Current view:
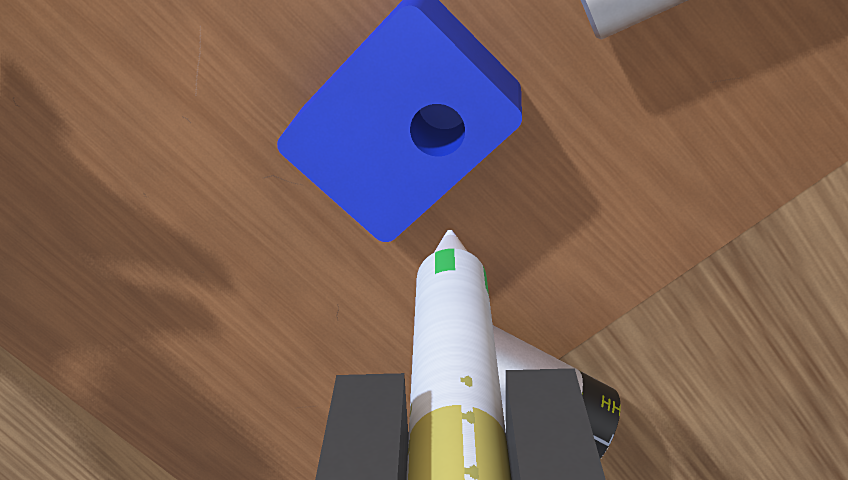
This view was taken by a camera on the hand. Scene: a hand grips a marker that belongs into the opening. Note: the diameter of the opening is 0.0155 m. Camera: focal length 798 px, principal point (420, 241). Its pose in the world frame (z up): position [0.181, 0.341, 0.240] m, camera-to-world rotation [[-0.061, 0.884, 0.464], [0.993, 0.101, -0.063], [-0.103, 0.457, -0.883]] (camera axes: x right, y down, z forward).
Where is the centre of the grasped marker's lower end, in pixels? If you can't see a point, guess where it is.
(450, 232)
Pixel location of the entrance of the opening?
(437, 130)
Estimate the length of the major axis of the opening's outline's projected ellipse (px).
55 px
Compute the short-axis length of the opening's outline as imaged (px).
52 px
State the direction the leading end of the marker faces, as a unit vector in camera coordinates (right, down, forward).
[0.02, -0.42, 0.91]
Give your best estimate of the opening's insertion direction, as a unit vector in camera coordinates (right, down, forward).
[0.10, -0.46, 0.88]
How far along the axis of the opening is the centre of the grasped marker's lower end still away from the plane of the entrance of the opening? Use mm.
41.2 mm
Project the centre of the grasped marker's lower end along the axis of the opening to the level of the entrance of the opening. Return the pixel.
(460, 168)
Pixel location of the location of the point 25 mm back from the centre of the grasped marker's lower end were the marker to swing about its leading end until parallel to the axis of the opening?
(441, 285)
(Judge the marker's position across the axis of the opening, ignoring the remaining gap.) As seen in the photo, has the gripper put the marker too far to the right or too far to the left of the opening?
It has put it too far to the right.
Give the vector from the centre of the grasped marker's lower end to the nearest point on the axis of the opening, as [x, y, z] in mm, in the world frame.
[-10.6, -7.2, 0.0]
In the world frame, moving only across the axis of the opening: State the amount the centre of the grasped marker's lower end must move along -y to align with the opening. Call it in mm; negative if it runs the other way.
7.2
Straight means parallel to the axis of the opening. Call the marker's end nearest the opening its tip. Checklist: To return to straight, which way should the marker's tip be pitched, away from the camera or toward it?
The tip should be pitched 4° toward the camera.
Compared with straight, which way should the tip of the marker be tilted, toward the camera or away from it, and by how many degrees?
Toward the camera, 4°
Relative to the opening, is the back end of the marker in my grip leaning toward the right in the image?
Yes
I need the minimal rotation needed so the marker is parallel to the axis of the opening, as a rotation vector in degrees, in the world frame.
[5, 3, 0]
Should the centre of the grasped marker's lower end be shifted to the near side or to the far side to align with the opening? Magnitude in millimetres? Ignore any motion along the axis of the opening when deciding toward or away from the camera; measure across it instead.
Near side, 9.8 mm
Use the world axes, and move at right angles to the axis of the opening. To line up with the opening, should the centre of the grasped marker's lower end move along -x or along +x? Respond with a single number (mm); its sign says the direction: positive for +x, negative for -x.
-10.6
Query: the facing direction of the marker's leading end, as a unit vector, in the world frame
[0.05, -0.08, -1.00]
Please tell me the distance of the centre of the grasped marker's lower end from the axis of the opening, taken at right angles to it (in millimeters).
12.8 mm
